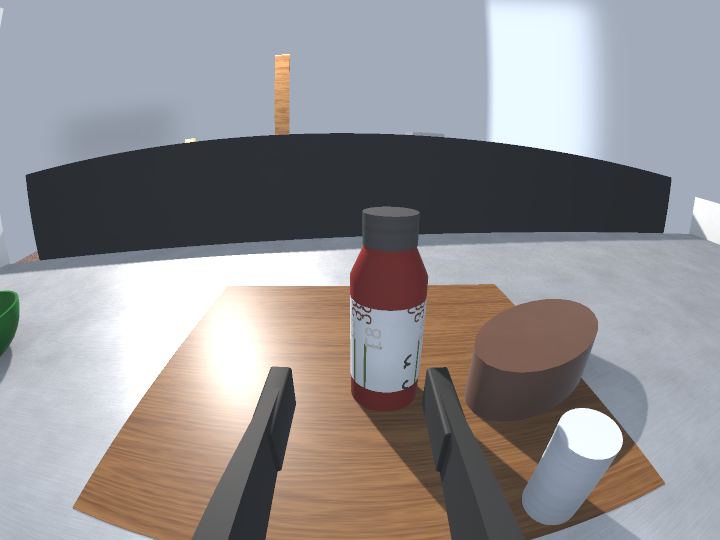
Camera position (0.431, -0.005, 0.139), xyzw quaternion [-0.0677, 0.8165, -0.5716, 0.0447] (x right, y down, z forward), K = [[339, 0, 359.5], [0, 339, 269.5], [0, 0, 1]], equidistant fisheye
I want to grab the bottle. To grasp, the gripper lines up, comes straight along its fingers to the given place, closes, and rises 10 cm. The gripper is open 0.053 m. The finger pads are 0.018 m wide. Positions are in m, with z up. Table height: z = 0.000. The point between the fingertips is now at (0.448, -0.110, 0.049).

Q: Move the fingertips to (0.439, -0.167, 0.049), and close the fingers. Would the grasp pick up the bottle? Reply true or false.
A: true

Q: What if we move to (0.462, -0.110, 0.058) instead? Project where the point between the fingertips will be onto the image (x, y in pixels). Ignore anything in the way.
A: (322, 366)

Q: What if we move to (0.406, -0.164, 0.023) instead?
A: (446, 367)
